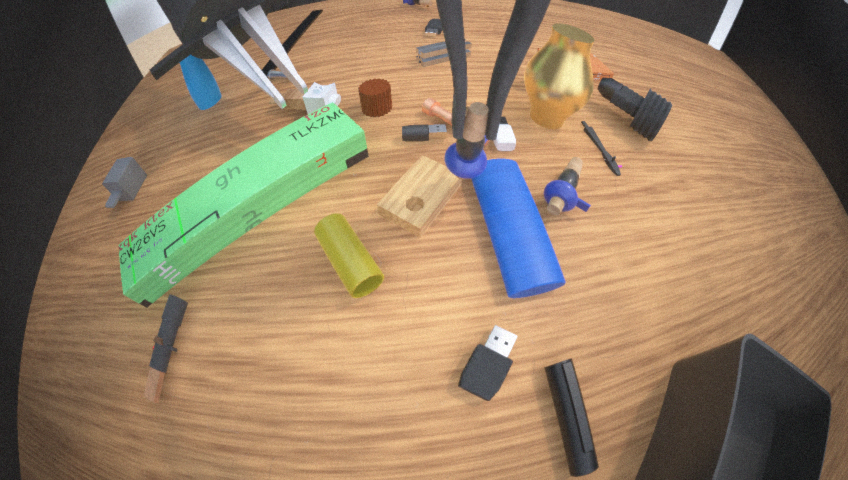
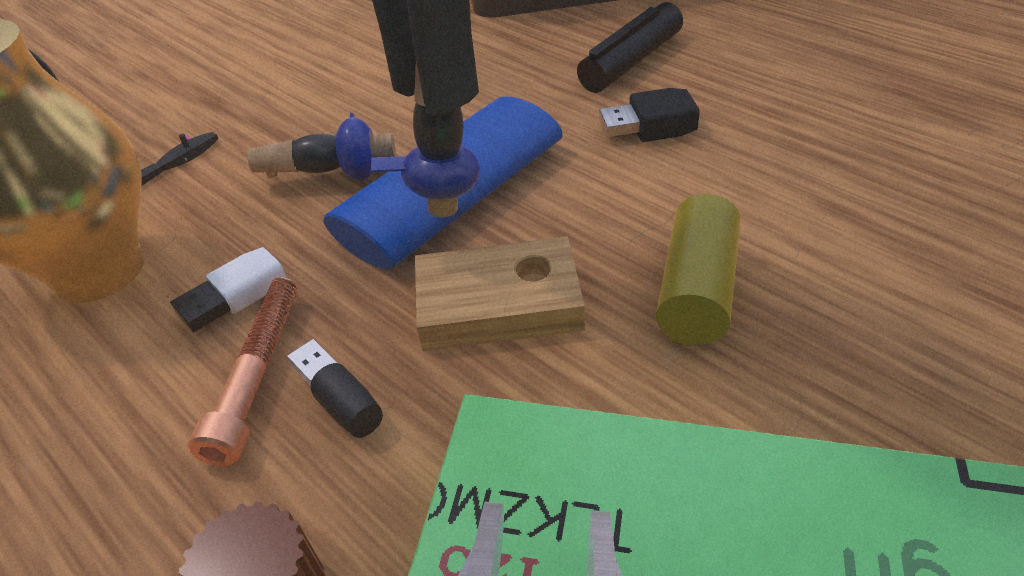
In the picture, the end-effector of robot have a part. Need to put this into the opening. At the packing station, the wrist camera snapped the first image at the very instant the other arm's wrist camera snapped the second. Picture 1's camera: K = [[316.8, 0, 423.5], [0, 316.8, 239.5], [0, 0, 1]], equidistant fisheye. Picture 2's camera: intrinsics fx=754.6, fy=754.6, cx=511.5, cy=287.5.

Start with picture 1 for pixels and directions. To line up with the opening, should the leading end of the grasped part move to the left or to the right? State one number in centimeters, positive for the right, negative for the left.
-2.46
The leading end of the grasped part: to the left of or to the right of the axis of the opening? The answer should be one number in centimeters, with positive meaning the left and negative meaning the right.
-2.46
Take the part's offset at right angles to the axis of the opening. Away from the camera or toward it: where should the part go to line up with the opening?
Toward it
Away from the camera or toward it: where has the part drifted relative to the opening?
Away from it
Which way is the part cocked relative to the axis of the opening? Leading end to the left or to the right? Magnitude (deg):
3 deg left
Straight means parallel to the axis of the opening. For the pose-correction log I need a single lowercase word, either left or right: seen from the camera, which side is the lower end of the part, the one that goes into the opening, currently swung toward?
left
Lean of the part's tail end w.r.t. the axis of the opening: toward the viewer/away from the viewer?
Toward
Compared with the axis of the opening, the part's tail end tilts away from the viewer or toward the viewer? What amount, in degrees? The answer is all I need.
8 deg toward
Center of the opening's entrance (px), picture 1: (414, 203)
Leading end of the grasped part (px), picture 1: (462, 173)
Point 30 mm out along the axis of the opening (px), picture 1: (413, 165)
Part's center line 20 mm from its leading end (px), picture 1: (468, 150)
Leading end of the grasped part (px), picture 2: (442, 209)
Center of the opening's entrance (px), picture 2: (533, 267)
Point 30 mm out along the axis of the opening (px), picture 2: (526, 182)
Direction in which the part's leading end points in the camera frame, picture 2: [-0.01, 0.78, 0.62]
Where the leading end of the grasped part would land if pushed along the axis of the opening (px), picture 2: (448, 242)
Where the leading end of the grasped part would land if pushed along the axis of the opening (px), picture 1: (460, 187)
